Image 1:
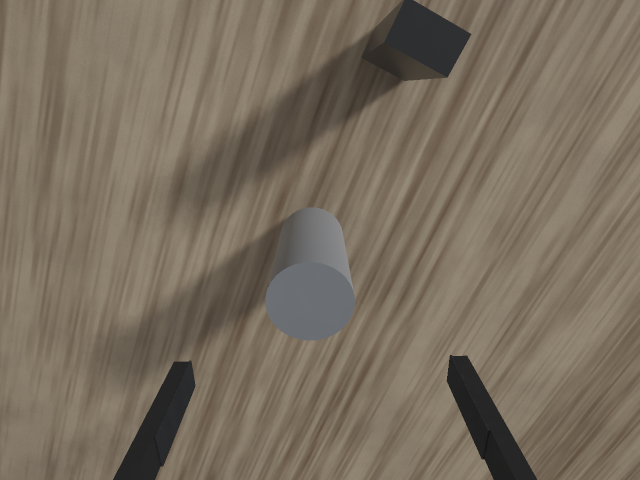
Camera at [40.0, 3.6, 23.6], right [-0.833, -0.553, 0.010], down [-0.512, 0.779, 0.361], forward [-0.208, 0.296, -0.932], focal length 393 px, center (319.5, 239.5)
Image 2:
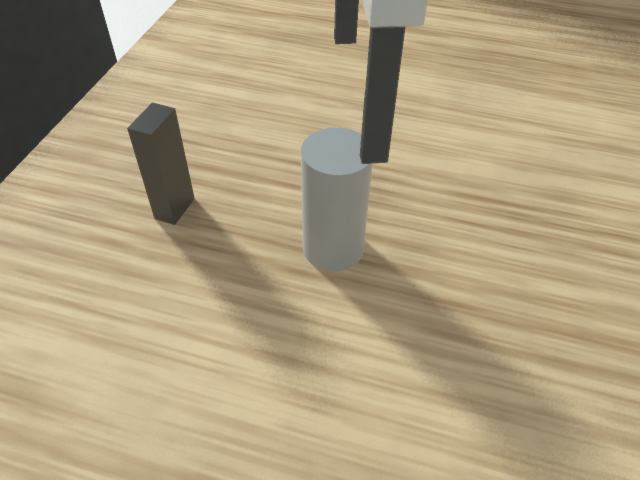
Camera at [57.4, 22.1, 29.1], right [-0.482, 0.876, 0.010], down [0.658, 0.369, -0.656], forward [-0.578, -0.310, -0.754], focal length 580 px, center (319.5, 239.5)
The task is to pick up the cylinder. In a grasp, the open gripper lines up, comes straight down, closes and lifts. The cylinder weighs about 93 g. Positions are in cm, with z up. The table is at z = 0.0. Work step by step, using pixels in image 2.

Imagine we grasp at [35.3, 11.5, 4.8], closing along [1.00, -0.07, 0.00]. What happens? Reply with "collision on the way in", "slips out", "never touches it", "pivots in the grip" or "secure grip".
Open fingertips: [292, 248] and [378, 152]
Their height above the table: 4.8 cm
Way in: clear.
The fingers overlap it by 3.4 cm from their tips.
Width at the pads: 3.9 cm
Once gripped, the pads press on it head-on.
Weight: about 93 g
Center of mass: [335, 203], 0.2 cm horizontally from the middle of where it's gripped
The pads can hold that.
Answer: secure grip
